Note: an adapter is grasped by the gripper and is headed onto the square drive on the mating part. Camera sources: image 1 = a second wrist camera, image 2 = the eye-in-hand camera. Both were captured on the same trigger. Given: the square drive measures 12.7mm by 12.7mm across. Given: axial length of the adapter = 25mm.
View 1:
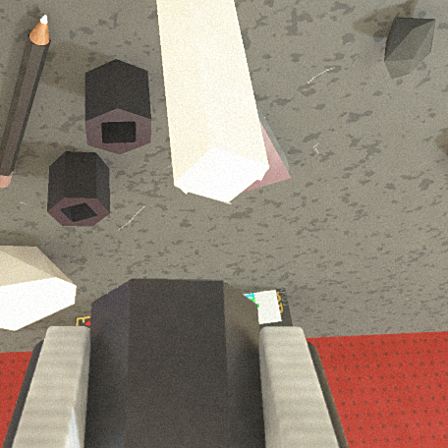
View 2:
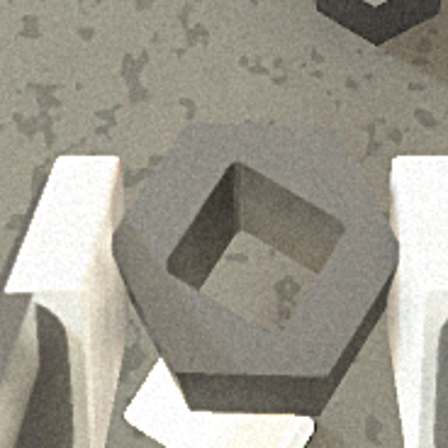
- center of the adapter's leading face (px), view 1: (174, 302)
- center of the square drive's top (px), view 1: (222, 185)
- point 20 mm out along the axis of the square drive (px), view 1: (238, 291)
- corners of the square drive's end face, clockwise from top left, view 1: (181, 192), (215, 162), (264, 177), (228, 206)
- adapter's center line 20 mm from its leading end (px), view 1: (175, 429)
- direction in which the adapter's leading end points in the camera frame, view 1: [0.01, -0.86, 0.52]
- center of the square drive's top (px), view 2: (190, 400)
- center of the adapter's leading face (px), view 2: (258, 305)
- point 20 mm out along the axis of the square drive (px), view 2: (166, 389)
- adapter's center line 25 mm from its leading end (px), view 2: (255, 248)
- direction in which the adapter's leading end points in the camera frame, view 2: [0.00, 0.24, 0.97]
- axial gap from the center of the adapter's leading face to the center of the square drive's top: 17.0 mm
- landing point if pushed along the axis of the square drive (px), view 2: (270, 322)
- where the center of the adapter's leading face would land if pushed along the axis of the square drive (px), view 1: (167, 216)
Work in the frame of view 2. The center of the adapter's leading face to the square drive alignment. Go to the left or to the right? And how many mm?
left, 9.9 mm
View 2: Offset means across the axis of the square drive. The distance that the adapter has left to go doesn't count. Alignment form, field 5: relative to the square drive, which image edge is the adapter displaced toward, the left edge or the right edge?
Right edge
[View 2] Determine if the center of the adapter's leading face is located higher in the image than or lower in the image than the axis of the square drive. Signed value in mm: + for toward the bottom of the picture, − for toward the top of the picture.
-9.6
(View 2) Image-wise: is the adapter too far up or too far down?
Too far up
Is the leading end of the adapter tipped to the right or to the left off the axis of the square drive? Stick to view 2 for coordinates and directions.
left
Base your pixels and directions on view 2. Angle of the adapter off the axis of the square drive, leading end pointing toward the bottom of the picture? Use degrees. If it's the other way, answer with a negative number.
+6
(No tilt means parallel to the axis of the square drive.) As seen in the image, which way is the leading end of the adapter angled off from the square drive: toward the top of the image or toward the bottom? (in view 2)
bottom
